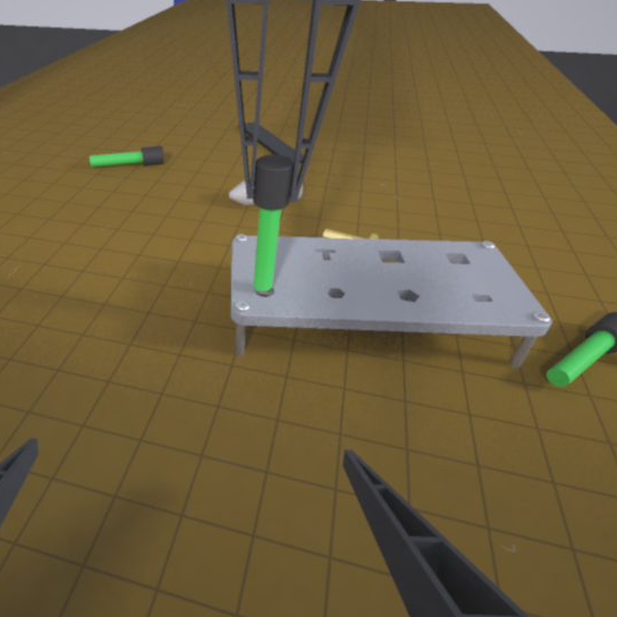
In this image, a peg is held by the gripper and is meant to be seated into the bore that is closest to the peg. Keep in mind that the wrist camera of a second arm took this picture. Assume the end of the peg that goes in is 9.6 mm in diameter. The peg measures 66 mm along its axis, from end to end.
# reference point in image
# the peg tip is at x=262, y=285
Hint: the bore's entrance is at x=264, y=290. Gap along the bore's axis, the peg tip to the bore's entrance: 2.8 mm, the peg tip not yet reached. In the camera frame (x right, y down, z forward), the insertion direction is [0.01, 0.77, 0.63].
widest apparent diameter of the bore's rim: 21 px
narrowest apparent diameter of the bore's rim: 12 px
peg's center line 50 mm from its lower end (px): x=271, y=195
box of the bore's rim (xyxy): [254, 284, 274, 296]
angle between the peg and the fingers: 8°
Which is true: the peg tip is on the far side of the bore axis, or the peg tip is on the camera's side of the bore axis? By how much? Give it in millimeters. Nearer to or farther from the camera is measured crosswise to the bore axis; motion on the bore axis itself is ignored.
far side, 0.5 mm
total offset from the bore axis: 1.2 mm
